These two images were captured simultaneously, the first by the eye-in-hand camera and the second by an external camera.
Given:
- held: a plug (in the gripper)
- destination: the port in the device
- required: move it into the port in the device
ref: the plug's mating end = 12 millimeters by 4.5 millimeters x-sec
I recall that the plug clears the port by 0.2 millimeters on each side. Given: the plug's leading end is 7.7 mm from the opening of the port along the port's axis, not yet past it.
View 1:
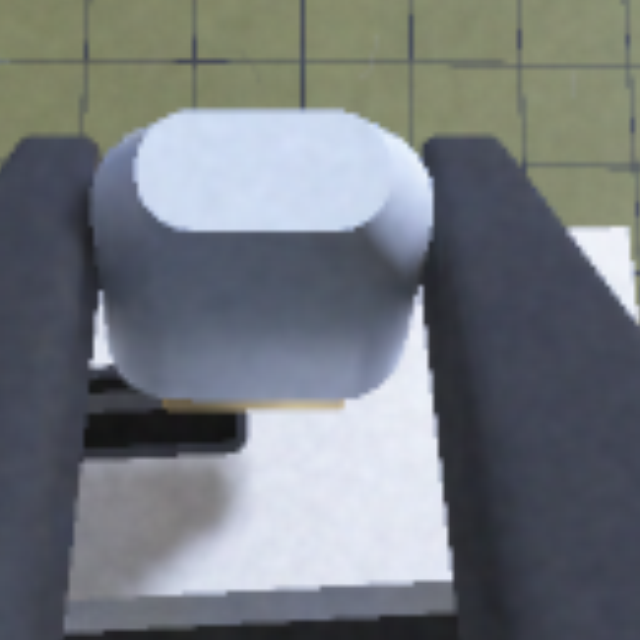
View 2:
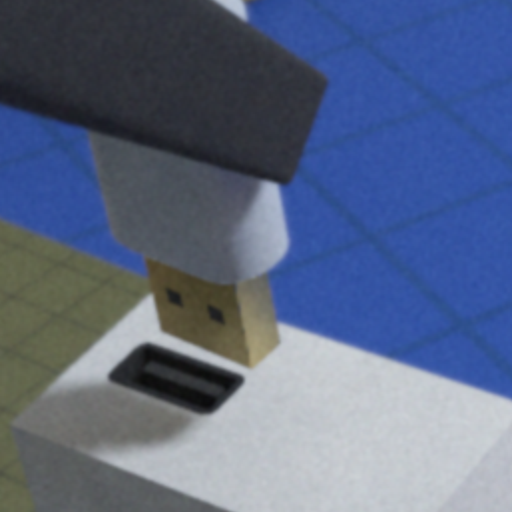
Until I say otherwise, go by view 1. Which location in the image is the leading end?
(254, 377)
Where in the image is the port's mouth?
(145, 410)
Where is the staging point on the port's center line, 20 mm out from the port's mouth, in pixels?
(134, 336)
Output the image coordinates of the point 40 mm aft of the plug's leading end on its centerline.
(262, 191)
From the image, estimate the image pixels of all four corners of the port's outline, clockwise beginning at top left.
(54, 380), (233, 371), (236, 441), (56, 450)
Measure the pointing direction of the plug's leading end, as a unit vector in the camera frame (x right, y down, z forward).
[-0.01, 0.45, 0.89]
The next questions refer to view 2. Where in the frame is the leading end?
(220, 338)
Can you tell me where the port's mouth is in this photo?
(175, 378)
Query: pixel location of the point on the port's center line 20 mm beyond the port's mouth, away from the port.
(135, 218)
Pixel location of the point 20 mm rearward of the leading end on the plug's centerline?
(184, 170)
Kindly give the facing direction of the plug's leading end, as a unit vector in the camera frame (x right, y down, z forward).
[0.09, 0.85, 0.52]
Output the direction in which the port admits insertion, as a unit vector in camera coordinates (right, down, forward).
[0.10, 0.85, 0.52]
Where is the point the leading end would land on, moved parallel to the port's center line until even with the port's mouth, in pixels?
(234, 398)
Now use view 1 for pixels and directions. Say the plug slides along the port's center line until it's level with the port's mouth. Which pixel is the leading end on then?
(254, 404)
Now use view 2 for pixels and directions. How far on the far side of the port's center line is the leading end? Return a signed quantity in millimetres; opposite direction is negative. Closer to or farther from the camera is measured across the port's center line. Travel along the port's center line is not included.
-5.5
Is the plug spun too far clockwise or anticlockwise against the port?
clockwise
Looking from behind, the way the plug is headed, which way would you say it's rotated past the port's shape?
Clockwise.
